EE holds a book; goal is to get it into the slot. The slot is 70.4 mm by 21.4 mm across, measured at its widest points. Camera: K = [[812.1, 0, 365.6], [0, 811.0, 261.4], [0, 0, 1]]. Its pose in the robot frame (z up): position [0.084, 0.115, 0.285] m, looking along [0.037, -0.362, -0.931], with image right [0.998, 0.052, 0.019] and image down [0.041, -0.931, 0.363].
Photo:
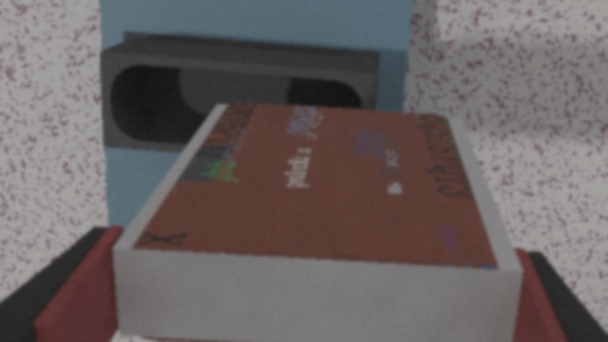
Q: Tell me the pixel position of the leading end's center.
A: (336, 140)
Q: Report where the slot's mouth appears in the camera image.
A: (237, 111)
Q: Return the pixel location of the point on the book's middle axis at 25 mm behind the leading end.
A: (332, 168)
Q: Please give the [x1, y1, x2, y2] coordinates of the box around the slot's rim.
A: [110, 64, 362, 155]
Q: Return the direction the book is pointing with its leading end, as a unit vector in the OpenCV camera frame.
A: [0.00, -0.41, 0.91]
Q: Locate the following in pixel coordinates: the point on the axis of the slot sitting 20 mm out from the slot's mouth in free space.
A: (227, 125)
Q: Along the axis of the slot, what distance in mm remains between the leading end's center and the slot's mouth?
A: Can't tell exactly from nearly end-on: probably 0 to 12 mm. A look from the side would settle it.
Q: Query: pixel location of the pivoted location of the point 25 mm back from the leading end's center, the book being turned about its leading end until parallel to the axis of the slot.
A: (335, 163)
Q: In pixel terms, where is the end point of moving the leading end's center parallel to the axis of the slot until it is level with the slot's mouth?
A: (336, 134)
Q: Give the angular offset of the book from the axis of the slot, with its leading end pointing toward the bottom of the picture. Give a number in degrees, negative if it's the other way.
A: -3
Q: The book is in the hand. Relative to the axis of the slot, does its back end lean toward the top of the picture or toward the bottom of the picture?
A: Down
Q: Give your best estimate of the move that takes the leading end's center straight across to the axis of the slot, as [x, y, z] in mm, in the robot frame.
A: [-27.9, 5.3, 0.0]
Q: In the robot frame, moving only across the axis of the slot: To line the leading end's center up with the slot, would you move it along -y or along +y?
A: +y
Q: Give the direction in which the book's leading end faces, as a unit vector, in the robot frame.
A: [0.02, 0.06, -1.00]
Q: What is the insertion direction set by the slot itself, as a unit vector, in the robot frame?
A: [0.00, 0.00, -1.00]
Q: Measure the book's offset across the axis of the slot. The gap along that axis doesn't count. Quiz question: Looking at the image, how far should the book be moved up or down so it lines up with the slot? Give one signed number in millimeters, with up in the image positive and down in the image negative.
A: +6.7 mm
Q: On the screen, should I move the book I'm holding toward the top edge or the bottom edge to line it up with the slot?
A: top
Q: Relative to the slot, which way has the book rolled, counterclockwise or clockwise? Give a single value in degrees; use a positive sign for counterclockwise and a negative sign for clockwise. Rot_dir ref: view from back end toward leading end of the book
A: +1
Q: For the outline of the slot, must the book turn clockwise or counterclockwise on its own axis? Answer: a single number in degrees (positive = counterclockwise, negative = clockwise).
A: -1
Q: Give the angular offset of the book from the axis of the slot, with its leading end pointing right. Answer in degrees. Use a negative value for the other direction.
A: +1
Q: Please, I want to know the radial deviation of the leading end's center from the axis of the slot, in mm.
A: 28.4 mm
